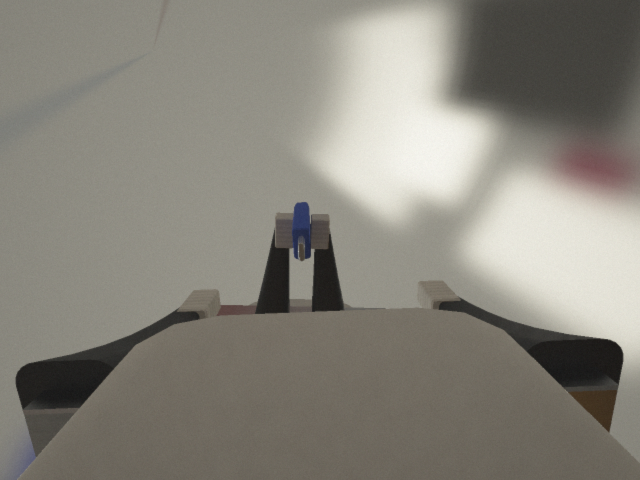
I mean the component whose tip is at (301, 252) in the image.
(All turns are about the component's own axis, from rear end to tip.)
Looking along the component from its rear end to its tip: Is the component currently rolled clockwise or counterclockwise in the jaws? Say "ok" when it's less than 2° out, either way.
clockwise
